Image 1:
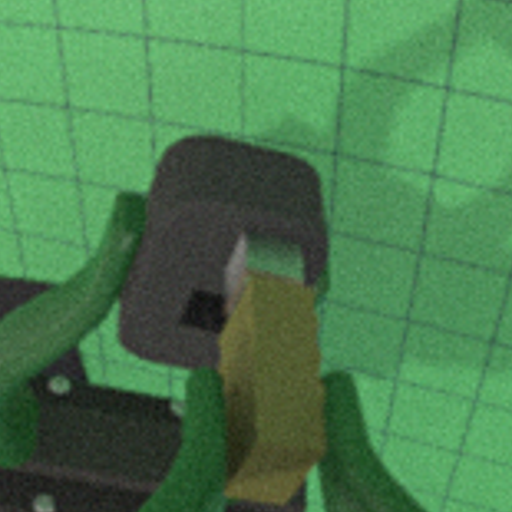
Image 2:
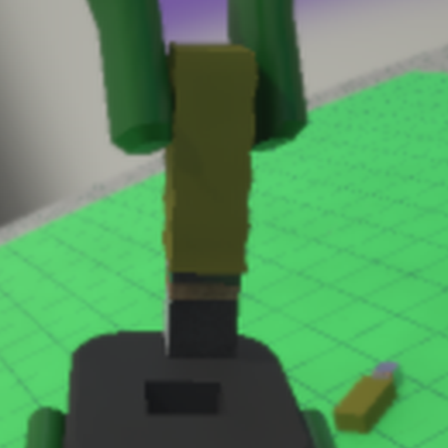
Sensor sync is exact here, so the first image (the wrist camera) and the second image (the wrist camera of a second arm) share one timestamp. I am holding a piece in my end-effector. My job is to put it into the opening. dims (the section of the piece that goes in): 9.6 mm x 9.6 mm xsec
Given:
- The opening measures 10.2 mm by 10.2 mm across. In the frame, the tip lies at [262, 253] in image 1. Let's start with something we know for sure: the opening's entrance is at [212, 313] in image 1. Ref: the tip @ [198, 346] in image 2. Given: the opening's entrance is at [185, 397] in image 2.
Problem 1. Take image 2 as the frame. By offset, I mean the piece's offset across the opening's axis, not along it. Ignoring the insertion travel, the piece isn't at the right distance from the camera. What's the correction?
Bring it closer to the camera.

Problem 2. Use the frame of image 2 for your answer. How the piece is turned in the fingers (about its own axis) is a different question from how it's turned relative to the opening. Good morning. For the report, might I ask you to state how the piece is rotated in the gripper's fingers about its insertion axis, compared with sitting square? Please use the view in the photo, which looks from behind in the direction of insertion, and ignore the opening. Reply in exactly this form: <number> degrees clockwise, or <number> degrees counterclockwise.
16 degrees clockwise

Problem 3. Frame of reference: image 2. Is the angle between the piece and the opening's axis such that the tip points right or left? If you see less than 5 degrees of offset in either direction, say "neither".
neither

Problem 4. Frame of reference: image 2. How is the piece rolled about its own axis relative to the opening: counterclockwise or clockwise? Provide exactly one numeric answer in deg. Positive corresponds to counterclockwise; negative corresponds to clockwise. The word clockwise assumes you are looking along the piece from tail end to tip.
0

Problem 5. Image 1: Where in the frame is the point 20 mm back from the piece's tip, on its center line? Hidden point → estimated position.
[267, 346]

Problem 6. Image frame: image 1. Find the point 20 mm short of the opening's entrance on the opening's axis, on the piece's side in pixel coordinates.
[211, 403]

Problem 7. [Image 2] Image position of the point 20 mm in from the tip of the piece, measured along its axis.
[204, 212]

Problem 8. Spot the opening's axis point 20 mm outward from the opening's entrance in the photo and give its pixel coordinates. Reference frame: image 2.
[190, 247]

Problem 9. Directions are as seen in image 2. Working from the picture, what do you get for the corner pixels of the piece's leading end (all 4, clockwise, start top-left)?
[165, 335], [226, 335], [234, 359], [169, 358]

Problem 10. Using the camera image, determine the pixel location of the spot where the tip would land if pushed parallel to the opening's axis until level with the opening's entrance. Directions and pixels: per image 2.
[198, 347]

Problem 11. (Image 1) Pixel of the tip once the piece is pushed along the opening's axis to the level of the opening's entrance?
[262, 253]
